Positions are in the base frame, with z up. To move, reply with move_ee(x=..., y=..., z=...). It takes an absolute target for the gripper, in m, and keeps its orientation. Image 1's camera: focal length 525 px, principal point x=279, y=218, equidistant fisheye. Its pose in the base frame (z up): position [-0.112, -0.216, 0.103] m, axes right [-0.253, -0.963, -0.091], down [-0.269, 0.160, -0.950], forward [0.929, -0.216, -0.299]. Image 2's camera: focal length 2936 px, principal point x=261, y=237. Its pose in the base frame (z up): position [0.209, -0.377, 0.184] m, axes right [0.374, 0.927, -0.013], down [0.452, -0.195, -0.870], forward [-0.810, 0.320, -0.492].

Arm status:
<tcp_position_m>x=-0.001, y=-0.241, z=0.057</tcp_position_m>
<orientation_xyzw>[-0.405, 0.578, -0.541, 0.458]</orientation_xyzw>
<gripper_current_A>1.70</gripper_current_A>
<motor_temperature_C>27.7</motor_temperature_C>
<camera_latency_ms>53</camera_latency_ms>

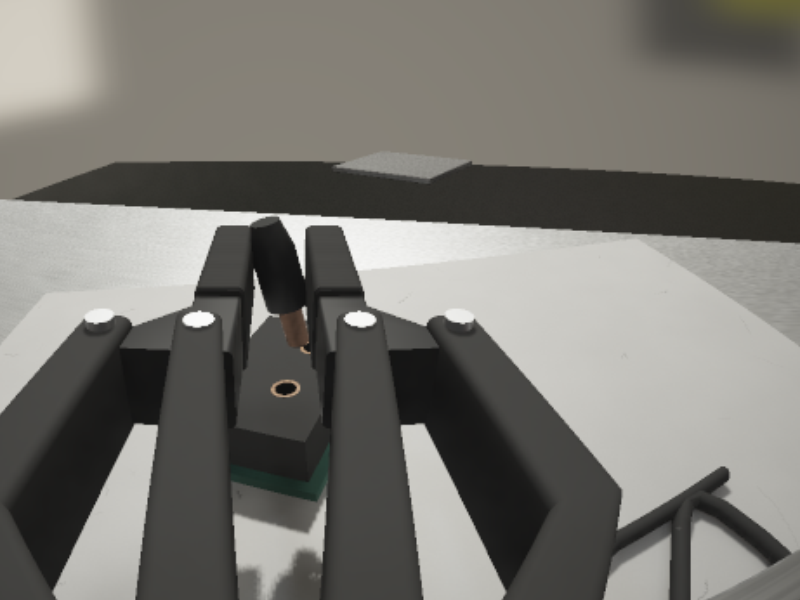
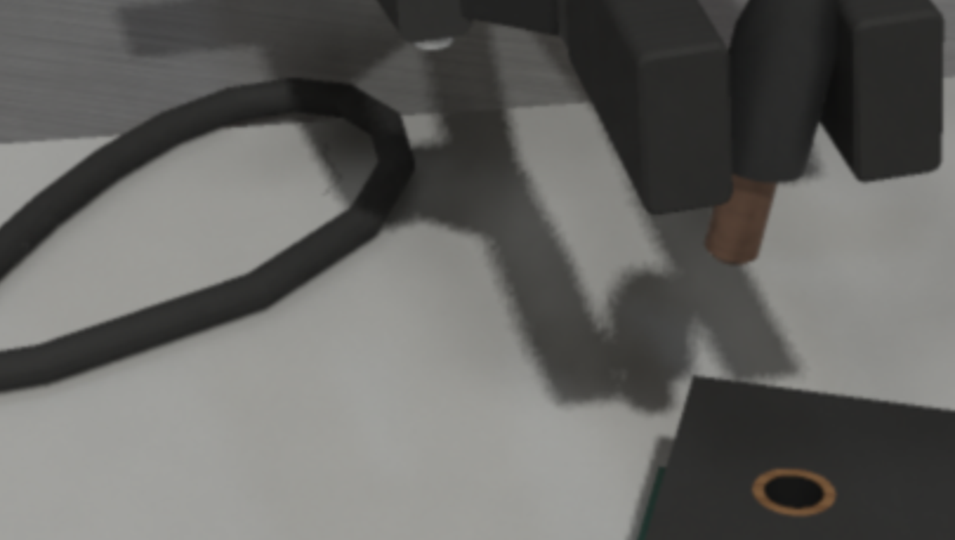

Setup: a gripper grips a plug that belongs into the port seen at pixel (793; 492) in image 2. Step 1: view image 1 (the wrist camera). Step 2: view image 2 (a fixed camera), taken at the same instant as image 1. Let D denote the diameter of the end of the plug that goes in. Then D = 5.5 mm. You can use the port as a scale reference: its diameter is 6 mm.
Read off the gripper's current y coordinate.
-0.241
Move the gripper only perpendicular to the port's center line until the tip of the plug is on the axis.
move_ee(x=0.011, y=-0.239, z=0.057)
